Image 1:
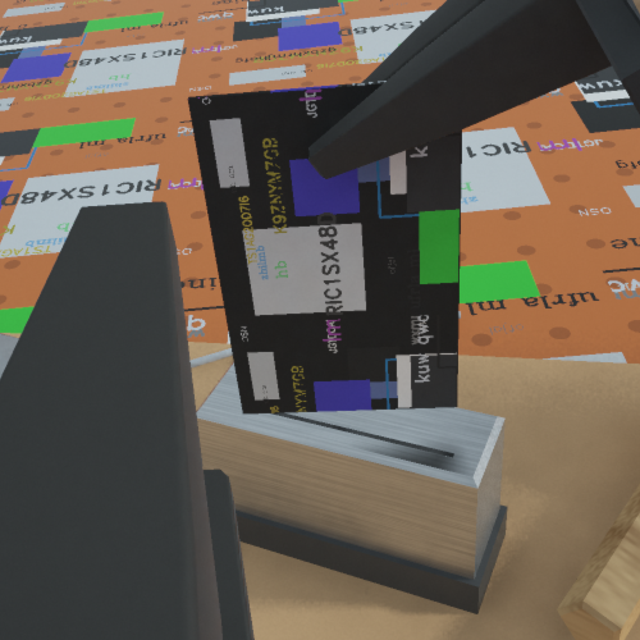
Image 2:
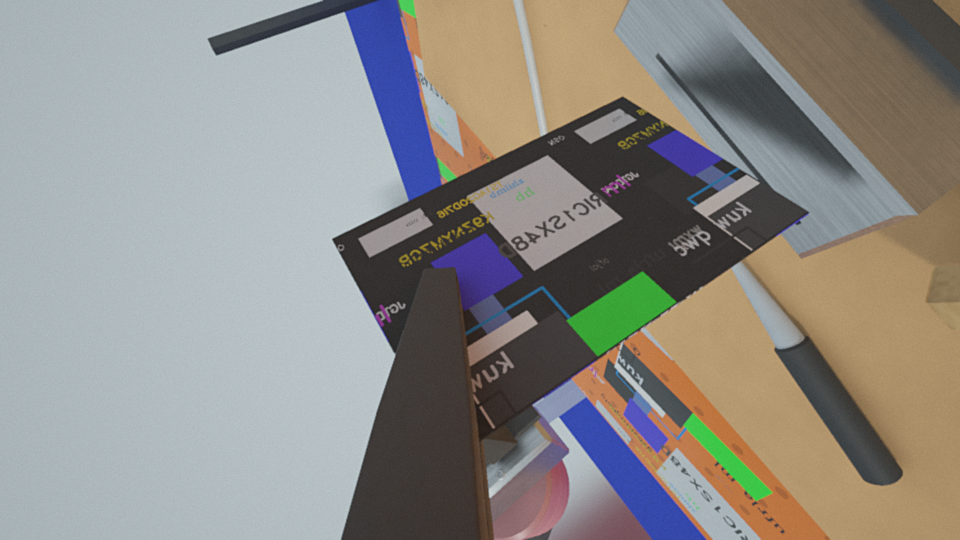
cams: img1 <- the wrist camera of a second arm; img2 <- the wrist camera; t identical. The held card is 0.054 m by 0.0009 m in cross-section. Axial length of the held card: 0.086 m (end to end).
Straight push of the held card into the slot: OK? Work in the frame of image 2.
Not yet. Roll the held card 21° clockwise, as seen from its tail end. Then slide it straight in.
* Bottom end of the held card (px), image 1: (348, 410)
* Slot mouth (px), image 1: (350, 430)
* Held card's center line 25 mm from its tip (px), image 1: (342, 332)
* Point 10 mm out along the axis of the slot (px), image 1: (347, 402)
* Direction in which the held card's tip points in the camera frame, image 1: [0.12, 0.78, 0.61]
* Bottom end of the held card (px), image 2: (702, 147)
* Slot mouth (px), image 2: (724, 134)
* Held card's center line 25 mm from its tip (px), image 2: (625, 191)
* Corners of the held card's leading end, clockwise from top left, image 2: (627, 98), (804, 207), (801, 210), (626, 101)
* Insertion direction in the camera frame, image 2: [0.84, -0.48, 0.26]
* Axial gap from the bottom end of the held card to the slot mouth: 7.3 mm
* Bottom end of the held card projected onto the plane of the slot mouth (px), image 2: (723, 135)
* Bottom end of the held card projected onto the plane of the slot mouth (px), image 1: (350, 431)
